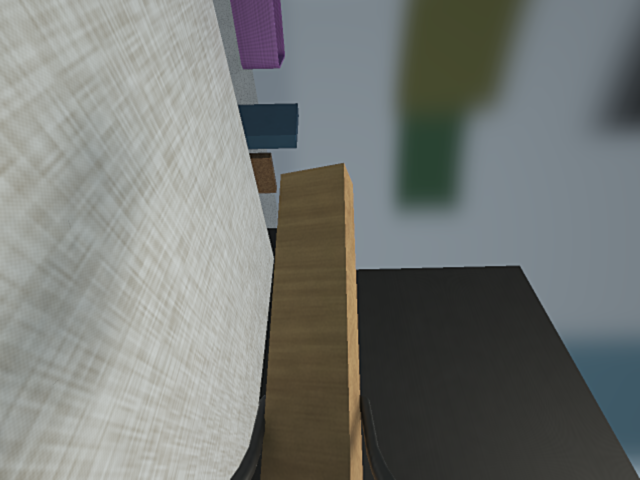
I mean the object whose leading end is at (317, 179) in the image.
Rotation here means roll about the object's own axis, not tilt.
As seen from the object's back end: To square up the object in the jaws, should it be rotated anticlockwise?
No

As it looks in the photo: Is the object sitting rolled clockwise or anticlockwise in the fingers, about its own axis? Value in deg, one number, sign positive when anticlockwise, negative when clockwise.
18
